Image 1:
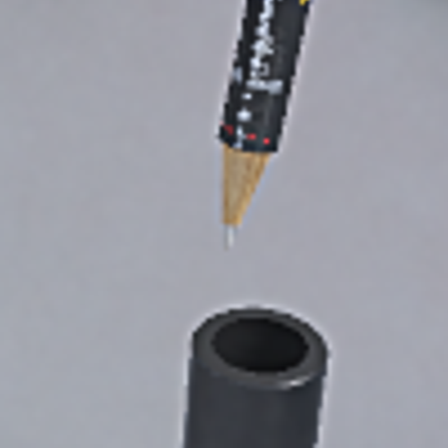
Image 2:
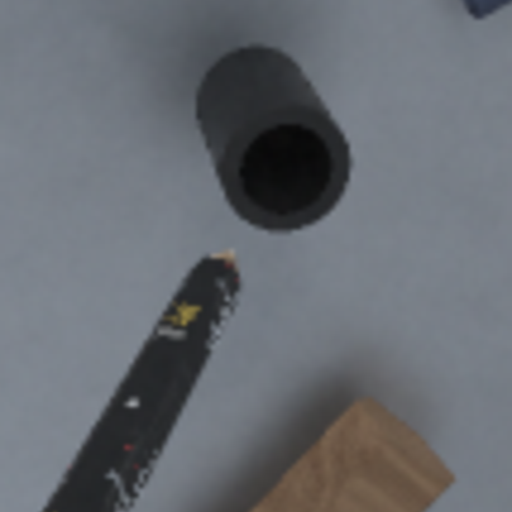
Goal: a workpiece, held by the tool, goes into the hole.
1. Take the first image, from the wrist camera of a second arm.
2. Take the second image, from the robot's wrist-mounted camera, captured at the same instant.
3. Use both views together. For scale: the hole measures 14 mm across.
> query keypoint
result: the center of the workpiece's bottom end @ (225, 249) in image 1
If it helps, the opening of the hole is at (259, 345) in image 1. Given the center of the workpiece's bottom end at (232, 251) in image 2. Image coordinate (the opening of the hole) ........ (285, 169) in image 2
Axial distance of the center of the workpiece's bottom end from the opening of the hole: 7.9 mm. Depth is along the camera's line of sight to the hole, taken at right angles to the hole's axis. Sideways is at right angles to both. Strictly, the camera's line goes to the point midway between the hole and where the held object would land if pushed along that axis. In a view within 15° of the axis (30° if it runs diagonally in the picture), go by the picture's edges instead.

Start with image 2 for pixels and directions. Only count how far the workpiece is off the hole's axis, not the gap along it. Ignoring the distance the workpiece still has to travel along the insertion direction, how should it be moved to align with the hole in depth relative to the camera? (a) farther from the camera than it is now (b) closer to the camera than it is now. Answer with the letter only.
b
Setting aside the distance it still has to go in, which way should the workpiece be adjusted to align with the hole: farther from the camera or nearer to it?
Nearer
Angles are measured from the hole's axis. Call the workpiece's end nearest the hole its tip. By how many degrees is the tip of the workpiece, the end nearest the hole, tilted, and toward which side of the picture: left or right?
14° to the right
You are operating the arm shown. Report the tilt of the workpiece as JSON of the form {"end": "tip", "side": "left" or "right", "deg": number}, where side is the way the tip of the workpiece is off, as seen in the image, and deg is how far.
{"end": "tip", "side": "right", "deg": 14}
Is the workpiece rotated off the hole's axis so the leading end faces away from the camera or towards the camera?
away
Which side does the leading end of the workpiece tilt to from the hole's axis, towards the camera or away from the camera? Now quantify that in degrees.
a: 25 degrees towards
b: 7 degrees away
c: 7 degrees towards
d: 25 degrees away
b
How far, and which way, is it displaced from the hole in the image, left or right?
12.2 mm left
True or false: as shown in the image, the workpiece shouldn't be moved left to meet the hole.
True
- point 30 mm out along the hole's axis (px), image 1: (279, 161)
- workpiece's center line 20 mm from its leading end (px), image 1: (253, 116)
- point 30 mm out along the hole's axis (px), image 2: (315, 228)
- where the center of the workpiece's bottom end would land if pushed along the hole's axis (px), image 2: (226, 236)
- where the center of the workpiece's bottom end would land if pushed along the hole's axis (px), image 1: (221, 295)
